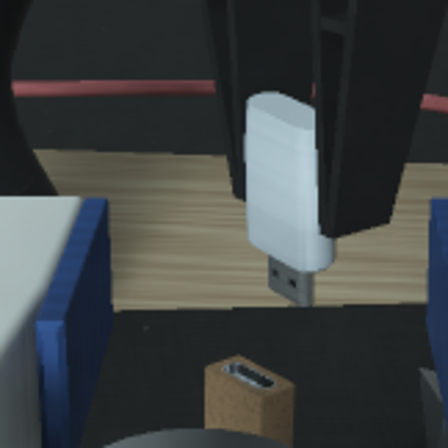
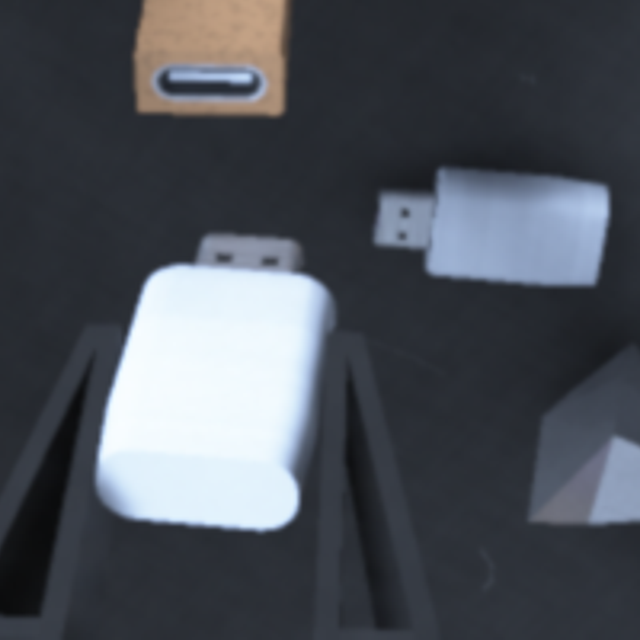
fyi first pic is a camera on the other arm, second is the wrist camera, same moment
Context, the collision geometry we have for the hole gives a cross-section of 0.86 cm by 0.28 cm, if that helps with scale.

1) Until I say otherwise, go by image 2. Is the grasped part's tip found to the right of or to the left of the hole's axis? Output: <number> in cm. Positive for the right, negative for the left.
0.50

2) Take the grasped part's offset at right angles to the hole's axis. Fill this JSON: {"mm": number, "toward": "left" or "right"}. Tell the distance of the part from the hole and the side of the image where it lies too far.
{"mm": 5.0, "toward": "right"}

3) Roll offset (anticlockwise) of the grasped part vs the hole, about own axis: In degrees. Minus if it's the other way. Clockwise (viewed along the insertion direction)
-0.8

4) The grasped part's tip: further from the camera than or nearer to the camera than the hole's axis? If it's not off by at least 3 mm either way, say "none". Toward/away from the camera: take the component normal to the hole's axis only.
further

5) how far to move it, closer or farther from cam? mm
closer, 10.0 mm

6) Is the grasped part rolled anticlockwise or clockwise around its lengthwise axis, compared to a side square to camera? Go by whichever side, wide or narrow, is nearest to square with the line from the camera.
anticlockwise

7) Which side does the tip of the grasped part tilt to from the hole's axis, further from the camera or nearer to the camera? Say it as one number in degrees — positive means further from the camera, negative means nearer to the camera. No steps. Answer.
6.0

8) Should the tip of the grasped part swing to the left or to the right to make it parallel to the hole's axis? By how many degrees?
4.9 degrees left

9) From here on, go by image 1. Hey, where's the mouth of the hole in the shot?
[249, 375]

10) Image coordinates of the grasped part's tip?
[291, 295]

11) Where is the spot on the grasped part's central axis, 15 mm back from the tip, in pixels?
[290, 199]

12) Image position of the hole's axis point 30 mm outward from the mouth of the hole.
[254, 163]

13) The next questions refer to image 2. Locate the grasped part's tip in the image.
[252, 248]

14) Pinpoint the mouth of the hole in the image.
[209, 82]

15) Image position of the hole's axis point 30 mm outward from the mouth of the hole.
[173, 347]

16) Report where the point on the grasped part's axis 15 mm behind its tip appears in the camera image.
[224, 367]

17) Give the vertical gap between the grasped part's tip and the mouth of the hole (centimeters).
0.77

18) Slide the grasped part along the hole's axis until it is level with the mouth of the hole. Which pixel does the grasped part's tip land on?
[258, 186]

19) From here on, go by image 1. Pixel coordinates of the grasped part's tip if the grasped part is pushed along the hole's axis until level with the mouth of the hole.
[289, 346]

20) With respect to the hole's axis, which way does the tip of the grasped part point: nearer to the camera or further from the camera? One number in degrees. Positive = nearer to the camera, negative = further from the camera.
-7.4
